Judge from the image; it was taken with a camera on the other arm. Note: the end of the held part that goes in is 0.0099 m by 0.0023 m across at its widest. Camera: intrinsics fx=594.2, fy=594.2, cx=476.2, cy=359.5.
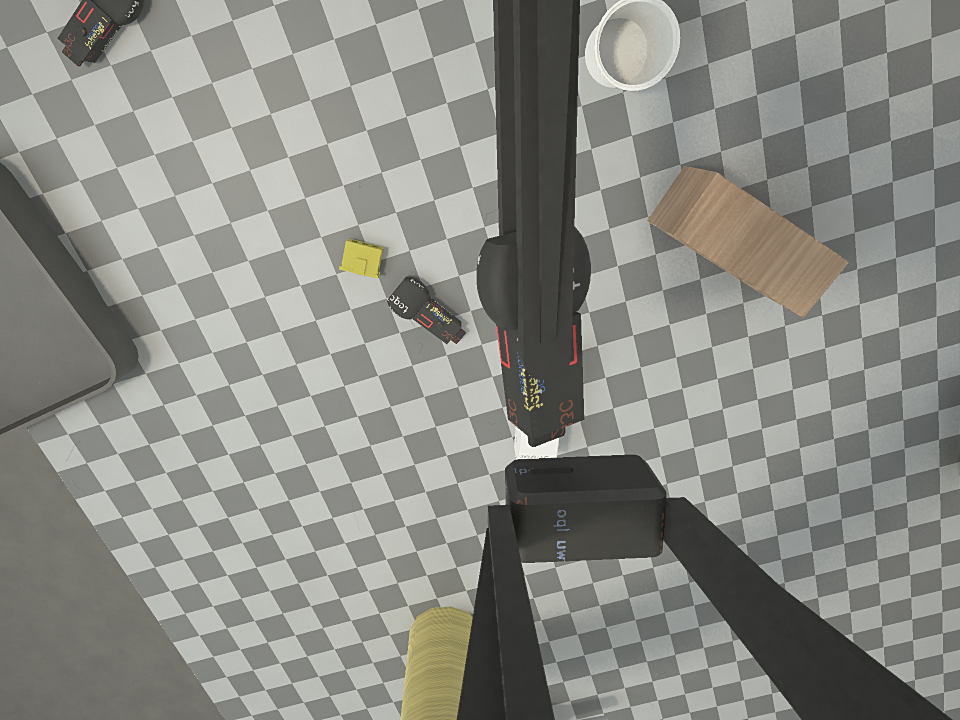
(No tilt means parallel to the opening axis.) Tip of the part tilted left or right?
Right

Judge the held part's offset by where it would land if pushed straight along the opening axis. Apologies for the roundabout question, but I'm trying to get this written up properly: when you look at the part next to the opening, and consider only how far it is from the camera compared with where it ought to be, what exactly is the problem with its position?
It's too far from the camera

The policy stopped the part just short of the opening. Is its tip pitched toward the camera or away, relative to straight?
Its tip is pitched away from the camera.

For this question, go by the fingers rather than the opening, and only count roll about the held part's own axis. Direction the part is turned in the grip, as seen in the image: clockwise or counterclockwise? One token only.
counterclockwise

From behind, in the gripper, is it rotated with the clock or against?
against

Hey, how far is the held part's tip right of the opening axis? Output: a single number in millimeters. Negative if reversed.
-1.0

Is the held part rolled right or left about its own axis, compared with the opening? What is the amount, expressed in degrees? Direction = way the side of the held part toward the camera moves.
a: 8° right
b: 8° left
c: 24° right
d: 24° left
c

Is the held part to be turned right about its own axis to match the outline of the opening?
no

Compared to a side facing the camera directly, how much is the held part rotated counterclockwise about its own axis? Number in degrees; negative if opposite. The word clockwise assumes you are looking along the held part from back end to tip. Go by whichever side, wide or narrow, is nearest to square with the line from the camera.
30

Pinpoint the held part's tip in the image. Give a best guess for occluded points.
(547, 439)

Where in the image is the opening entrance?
(551, 470)

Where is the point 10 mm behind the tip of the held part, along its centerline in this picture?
(544, 402)

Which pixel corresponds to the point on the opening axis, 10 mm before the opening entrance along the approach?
(551, 430)

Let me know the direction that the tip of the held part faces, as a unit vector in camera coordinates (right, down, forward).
[0.12, 0.90, 0.42]

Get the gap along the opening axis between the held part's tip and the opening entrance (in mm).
4.5

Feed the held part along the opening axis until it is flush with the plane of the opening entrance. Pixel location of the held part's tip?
(547, 456)

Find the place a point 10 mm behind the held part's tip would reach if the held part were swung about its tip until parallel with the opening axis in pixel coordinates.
(547, 399)
